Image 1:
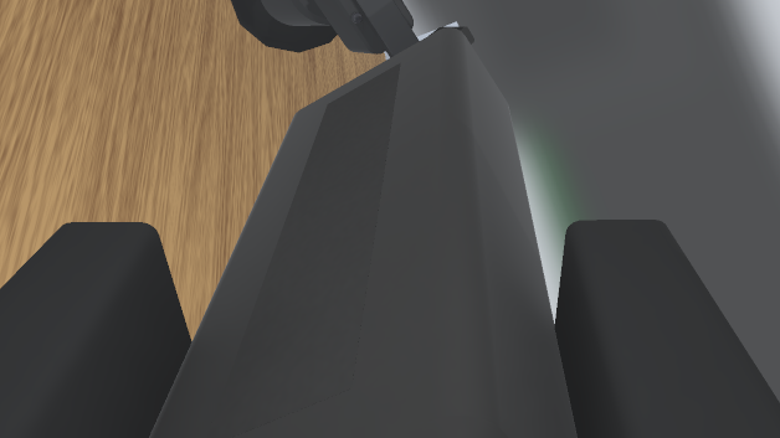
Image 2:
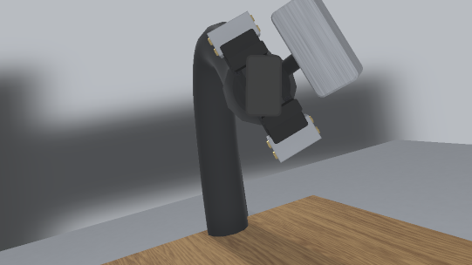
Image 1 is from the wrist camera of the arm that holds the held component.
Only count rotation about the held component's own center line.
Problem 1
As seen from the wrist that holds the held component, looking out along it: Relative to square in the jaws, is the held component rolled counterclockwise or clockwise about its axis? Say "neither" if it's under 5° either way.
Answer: counterclockwise
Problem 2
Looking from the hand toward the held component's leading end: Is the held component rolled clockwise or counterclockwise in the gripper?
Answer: counterclockwise
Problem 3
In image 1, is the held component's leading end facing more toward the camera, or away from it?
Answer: away
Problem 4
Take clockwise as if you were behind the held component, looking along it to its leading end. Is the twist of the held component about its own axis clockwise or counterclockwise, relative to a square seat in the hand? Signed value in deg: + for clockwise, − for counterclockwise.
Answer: -31
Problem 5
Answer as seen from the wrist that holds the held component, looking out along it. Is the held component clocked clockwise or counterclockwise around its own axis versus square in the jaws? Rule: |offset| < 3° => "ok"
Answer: counterclockwise
